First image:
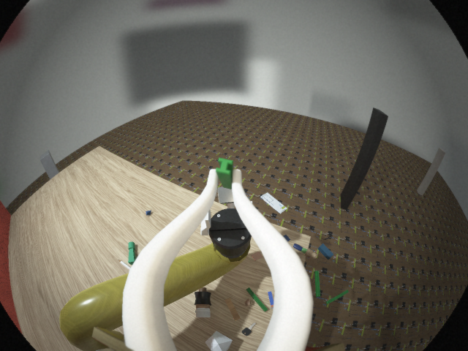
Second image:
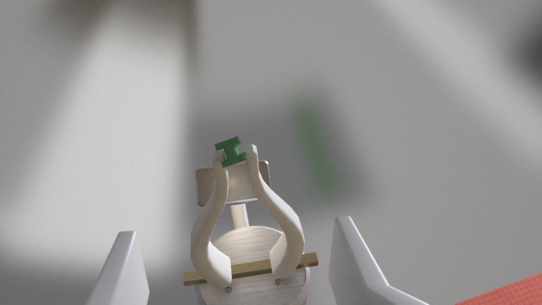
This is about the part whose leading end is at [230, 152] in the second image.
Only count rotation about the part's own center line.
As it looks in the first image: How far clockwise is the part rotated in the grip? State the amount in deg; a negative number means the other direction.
+13
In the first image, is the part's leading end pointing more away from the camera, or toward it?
away
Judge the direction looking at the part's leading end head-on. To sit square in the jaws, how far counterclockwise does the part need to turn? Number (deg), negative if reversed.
-13
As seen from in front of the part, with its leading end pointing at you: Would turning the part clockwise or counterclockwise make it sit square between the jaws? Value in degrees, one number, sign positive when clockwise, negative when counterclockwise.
+13
